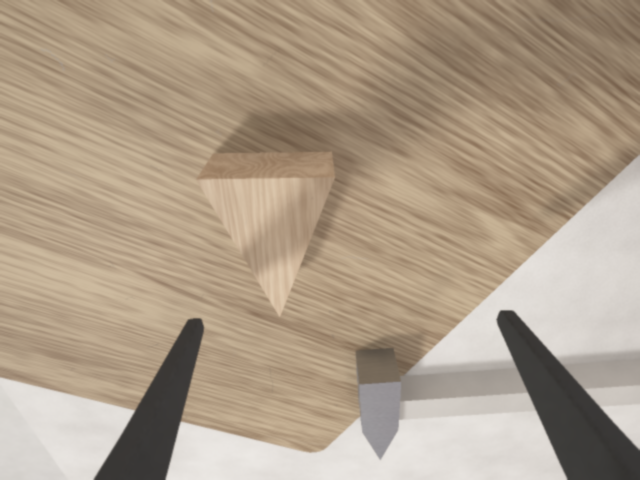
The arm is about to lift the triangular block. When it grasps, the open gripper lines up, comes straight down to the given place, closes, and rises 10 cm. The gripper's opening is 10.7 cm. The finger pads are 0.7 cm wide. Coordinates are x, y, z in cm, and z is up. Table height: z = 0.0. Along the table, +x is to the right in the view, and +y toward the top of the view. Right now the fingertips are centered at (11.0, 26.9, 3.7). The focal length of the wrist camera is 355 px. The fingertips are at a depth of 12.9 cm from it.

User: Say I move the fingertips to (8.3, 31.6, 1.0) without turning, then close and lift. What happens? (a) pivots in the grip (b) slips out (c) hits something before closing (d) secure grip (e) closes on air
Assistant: d
